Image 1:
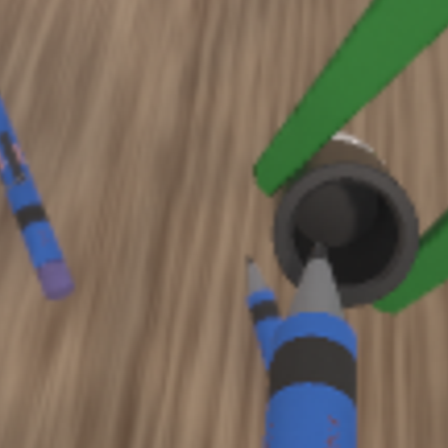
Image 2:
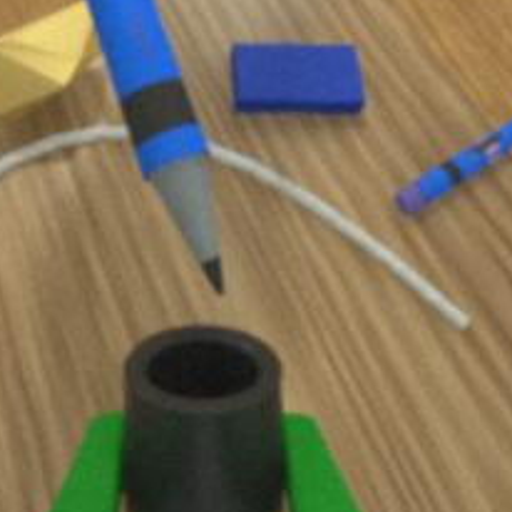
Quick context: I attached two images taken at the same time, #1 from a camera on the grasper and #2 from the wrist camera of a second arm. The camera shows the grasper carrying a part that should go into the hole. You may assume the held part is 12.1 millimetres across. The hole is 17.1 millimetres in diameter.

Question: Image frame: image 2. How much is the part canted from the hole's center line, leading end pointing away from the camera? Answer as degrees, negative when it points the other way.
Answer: -27
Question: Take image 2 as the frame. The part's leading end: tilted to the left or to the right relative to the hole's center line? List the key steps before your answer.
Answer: Leading end at [221, 294]
30 mm back along its center line: [157, 111]
If it were straight, that would be at [218, 97]
The difference has a component of 63.0 px to the left
At about 5.93 px/mm, that's 63.0 / 5.93 = 10.6 mm
Its tail end leans asin(10.6 / 30) = 21° that way, so its leading end points to the right
So: Right
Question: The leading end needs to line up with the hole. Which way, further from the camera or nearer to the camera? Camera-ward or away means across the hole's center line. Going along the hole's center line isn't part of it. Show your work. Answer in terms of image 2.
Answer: Leading end at [221, 294], hole at [202, 362]
Gap along the axis ≈ 8.2 mm
Pushed straight in, it lands at [222, 350]
Its miss has a component of 12.4 px further from the camera
Scale that way ≈ 3.49 px/mm
Offset = 12.4 / 3.49 = 3.6 mm
So: Nearer
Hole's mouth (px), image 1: [346, 235]
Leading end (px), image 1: [319, 245]
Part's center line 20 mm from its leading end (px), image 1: [314, 340]
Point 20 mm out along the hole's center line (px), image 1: [354, 258]
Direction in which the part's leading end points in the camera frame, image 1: [0.08, -0.55, 0.83]
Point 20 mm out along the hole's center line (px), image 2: [200, 224]
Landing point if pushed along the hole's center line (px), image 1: [317, 236]
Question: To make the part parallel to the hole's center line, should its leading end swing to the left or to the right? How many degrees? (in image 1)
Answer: 4° left
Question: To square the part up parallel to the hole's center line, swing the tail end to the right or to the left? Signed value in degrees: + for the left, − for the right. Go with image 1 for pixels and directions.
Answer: -4
